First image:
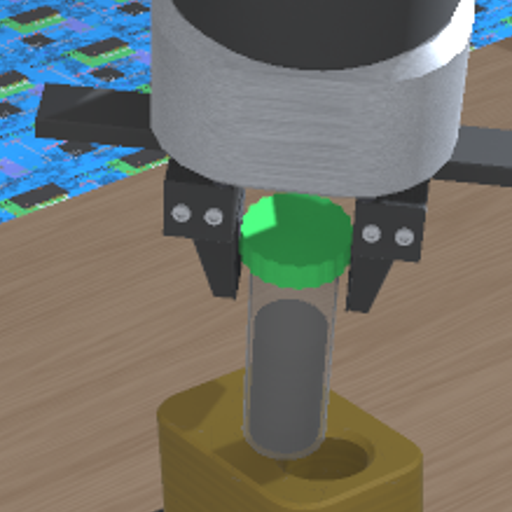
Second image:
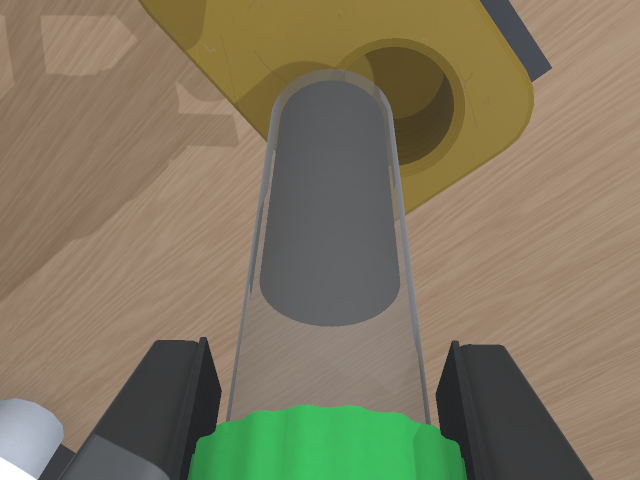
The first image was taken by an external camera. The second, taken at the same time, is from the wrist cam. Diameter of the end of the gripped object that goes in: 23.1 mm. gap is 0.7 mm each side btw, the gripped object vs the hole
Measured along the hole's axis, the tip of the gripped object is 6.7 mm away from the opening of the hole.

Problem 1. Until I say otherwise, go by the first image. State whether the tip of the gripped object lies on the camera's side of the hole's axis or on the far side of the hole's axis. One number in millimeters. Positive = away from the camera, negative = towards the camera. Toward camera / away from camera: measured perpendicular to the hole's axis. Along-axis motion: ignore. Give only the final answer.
1.2
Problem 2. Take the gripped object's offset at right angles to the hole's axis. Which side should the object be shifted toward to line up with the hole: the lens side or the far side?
the lens side
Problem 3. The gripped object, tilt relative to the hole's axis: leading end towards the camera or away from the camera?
away
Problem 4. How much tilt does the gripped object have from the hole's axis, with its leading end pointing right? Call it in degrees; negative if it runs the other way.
-4
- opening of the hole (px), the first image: x=324, y=453
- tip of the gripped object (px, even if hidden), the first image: x=283, y=432
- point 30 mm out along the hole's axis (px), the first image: x=322, y=358
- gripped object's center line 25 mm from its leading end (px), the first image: x=288, y=366
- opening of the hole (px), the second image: x=391, y=113
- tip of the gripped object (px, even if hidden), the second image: x=331, y=122
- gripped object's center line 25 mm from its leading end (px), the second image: x=330, y=211
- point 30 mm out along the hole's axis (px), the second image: x=388, y=176
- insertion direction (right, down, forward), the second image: [0.12, -0.53, 0.84]
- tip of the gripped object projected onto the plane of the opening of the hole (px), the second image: x=335, y=110
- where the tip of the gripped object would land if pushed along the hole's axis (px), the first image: x=284, y=453
